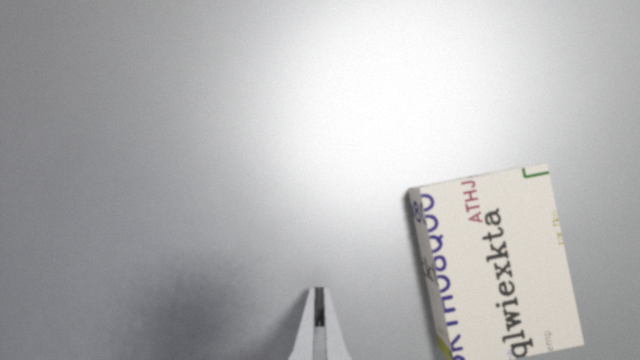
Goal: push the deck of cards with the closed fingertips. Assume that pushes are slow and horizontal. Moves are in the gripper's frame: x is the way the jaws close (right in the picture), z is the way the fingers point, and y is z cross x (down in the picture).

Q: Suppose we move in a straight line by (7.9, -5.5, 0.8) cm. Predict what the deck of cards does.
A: It slides, and turns clockwise by about 30° (seen from above).

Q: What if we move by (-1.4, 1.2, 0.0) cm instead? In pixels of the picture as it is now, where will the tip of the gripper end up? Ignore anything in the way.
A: (292, 317)

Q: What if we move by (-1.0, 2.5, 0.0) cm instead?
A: (302, 339)

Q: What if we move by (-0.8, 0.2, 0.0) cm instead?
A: (303, 300)

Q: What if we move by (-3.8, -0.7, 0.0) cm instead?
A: (246, 284)
